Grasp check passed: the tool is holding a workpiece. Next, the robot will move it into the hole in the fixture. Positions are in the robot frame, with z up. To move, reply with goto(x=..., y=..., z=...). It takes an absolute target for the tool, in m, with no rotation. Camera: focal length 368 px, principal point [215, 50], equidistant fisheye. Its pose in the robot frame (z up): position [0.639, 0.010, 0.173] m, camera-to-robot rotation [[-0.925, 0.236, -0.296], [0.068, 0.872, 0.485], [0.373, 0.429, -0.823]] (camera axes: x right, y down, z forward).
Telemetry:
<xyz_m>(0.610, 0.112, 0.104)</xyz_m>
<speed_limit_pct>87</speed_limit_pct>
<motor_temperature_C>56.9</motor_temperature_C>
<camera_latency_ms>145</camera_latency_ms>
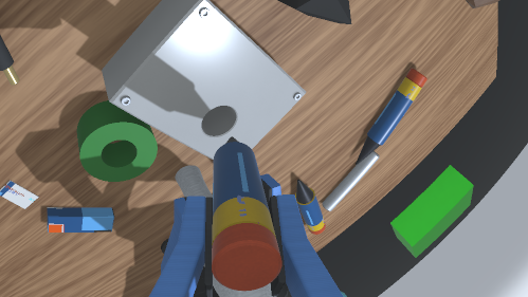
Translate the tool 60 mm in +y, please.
goto(x=0.610, y=0.172, z=0.104)

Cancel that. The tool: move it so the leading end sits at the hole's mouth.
goto(x=0.612, y=0.109, z=0.092)
